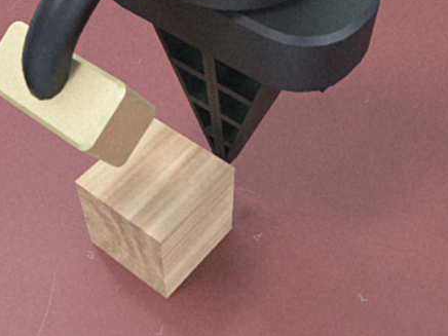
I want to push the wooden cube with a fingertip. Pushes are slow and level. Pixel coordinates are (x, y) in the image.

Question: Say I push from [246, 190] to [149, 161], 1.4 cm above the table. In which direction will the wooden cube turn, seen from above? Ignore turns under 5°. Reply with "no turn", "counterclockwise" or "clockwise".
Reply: counterclockwise
